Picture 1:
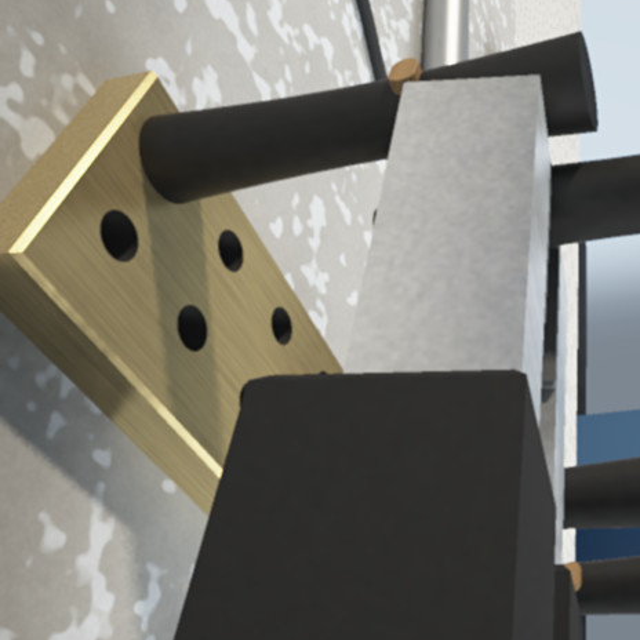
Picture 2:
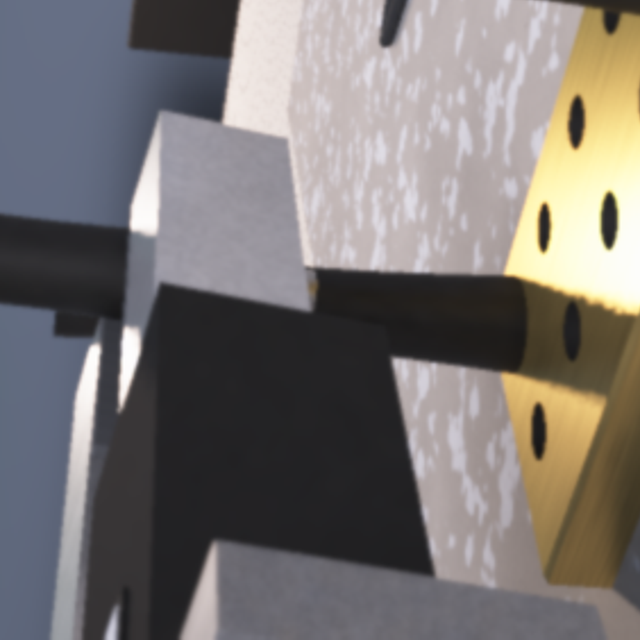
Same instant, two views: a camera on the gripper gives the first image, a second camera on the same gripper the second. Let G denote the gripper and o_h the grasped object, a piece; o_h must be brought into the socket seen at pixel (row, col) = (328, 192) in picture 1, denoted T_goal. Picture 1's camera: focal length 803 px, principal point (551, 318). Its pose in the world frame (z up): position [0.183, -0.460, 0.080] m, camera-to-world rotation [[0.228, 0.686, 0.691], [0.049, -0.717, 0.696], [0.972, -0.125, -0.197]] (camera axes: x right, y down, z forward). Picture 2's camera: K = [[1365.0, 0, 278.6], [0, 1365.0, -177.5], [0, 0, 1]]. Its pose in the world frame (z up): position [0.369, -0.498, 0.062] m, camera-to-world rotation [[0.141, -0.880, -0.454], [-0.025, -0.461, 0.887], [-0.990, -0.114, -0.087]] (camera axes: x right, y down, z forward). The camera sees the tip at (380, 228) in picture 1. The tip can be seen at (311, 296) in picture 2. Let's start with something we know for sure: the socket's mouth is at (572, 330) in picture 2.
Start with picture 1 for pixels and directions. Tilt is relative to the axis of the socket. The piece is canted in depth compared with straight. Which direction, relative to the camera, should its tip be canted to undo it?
Away from the camera
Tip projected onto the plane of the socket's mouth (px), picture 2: (546, 316)
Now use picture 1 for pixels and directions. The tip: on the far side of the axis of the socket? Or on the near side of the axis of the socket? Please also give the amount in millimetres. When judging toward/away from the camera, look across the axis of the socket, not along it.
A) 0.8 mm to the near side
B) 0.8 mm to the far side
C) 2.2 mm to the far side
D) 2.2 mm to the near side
C
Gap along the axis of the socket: 29.3 mm
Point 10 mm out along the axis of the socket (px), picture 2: (487, 323)
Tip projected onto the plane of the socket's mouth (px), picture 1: (189, 258)
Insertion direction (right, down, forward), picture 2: [0.99, 0.11, 0.09]
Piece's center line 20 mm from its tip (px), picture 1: (525, 209)
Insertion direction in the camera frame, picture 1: [-0.97, 0.12, 0.20]
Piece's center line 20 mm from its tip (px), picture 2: (147, 276)
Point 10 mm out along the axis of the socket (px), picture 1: (256, 319)
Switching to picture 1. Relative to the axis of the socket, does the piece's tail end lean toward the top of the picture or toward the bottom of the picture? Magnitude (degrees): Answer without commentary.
1 deg down
